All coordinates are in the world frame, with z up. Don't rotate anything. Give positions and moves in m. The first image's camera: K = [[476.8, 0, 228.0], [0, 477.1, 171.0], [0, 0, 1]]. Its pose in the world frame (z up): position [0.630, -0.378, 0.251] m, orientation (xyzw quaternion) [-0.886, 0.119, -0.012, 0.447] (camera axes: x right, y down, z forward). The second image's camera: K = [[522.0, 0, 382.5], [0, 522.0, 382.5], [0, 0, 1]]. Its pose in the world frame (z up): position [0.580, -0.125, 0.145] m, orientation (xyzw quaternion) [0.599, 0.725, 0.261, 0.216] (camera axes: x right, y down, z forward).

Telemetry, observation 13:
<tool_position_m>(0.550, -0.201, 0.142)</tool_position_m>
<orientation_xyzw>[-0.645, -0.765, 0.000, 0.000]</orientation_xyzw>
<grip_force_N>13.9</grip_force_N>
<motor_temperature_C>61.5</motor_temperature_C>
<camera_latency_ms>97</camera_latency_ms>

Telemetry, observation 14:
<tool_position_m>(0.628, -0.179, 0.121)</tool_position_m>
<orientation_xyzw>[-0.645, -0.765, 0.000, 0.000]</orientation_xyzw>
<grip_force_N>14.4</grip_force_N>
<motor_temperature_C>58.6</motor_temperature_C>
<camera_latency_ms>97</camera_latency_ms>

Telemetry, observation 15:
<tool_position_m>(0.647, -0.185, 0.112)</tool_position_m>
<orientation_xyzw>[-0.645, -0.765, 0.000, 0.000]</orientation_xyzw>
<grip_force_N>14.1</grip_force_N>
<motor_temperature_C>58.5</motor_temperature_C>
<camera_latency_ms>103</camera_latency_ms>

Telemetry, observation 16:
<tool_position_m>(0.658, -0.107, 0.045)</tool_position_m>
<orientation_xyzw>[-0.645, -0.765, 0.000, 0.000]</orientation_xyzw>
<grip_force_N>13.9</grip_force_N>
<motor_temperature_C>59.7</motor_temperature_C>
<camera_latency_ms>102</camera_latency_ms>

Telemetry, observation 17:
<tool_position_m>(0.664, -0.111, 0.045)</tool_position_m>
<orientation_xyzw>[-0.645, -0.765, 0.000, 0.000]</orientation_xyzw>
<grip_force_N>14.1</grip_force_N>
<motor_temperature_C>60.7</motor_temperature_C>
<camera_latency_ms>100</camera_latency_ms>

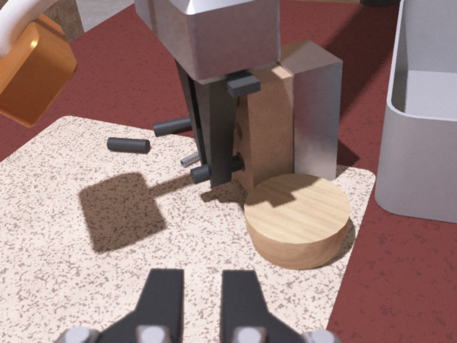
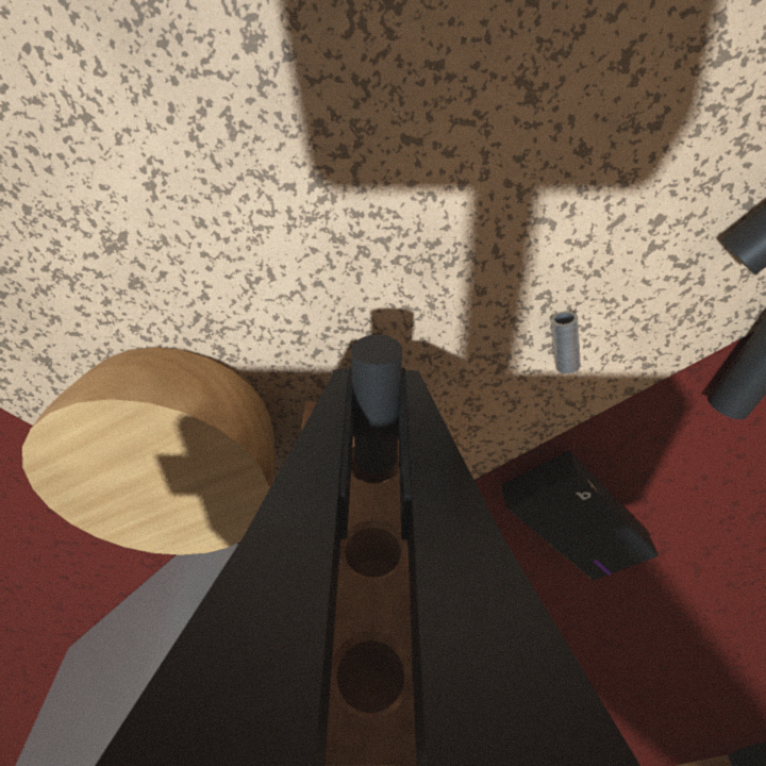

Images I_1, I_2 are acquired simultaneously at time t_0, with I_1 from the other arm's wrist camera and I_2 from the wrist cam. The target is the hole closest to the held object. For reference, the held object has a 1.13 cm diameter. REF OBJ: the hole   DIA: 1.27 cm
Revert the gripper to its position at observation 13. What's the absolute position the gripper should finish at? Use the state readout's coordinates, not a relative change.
(0.550, -0.201, 0.142)
